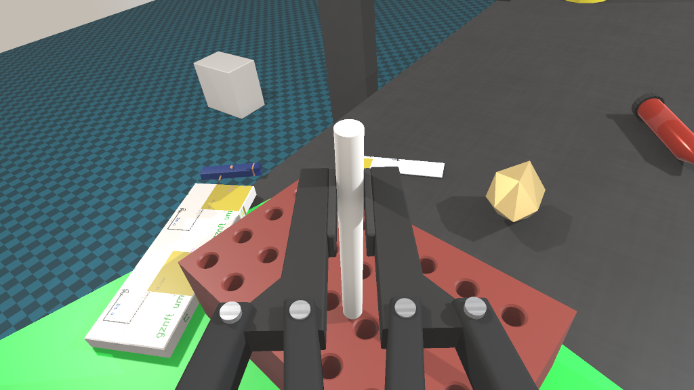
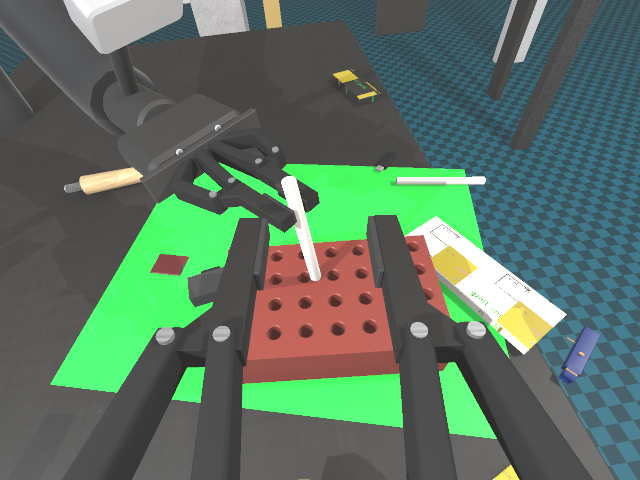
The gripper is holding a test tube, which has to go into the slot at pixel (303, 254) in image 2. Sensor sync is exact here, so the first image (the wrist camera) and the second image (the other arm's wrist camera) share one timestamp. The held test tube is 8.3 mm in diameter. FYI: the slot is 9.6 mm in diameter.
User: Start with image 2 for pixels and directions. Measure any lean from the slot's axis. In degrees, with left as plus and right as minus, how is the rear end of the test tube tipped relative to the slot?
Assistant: +6°
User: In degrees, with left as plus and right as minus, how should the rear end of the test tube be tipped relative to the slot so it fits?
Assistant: -6°
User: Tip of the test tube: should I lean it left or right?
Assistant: Left.
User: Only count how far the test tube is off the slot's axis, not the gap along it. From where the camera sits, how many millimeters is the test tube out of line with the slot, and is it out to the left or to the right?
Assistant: 7.3 mm, to the right
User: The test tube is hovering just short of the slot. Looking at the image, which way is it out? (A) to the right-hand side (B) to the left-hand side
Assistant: A
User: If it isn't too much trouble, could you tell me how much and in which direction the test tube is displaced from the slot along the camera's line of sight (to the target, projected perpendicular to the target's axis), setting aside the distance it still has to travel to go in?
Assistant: 24.2 mm toward the camera
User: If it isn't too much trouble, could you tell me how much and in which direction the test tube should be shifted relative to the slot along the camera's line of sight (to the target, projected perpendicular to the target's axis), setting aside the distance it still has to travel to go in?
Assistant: 24.2 mm away from the camera
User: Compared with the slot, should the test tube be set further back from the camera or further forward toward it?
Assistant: Further back
